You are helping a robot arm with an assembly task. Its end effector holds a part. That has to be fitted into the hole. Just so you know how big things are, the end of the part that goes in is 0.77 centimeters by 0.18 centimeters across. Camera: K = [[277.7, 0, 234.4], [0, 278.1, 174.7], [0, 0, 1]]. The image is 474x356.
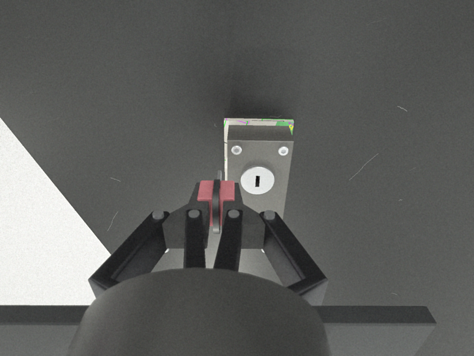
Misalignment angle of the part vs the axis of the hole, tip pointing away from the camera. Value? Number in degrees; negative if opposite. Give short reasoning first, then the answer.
If it were straight, the part would be seen about 34° from end-on
It's seen about 33° from end-on
Its back end leans 34 - 33 = 1° closer to the camera, so its tip points farther from the camera
Final answer: +1

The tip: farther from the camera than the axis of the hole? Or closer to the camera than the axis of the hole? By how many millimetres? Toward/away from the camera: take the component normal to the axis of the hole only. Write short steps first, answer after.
Tip at (219, 173), hole at (257, 181)
Gap along the axis ≈ 0.2 mm
Pushed straight in, it lands at (219, 172)
Its miss has a component of 7.7 px closer to the camera
Scale that way ≈ 1.38 px/mm
Offset = 7.7 / 1.38 = 5.6 mm
Final answer: 5.6 mm closer
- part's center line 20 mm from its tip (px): (218, 193)
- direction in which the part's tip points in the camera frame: [0.00, -0.54, 0.84]
